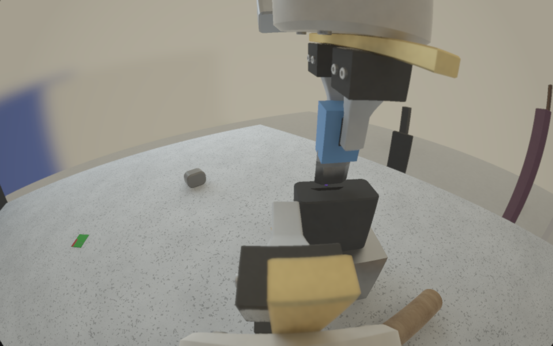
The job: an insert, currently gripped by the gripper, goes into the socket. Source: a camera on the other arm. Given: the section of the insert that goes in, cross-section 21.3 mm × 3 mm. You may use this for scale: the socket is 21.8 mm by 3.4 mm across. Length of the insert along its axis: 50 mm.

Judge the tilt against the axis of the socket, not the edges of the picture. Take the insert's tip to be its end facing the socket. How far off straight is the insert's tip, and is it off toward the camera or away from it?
12°, away from the camera
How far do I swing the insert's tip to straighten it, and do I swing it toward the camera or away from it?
12°, toward the camera
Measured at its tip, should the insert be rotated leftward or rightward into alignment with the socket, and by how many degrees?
Rightward, 3°
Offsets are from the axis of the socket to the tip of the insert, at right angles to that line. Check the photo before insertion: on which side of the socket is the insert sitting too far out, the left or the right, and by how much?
The right, 1.6 mm
